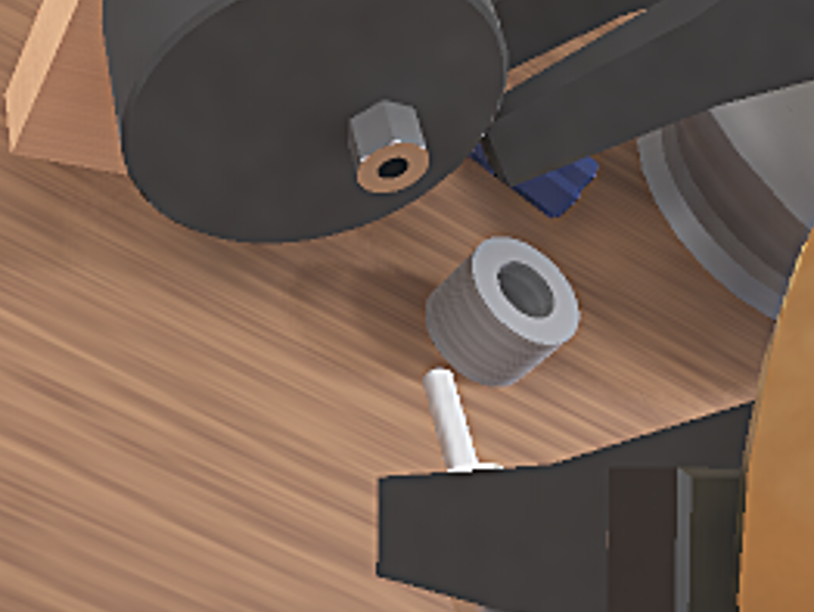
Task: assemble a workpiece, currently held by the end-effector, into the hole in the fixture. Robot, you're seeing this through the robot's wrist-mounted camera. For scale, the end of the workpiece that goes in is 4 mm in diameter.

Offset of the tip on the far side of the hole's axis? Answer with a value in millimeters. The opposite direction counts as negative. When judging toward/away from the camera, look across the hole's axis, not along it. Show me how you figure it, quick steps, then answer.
Tip at (435, 374), hole at (392, 168)
Gap along the axis ≈ 33.7 mm
Pushed straight in, it lands at (381, 180)
Its miss has a component of 8.0 px away from the camera
Scale that way ≈ 4.21 px/mm
Offset = 8.0 / 4.21 = 1.9 mm
=> 1.9

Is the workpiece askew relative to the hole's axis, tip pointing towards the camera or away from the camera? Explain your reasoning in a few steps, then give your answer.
If it were straight, the workpiece would be seen about 62° from end-on
It's seen about 55° from end-on
Its tail end leans 62 - 55 = 7° towards the camera, so its tip points away from the camera
=> away

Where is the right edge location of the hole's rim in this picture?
(408, 163)

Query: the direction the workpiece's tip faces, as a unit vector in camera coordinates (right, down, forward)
[-0.10, -0.83, 0.55]
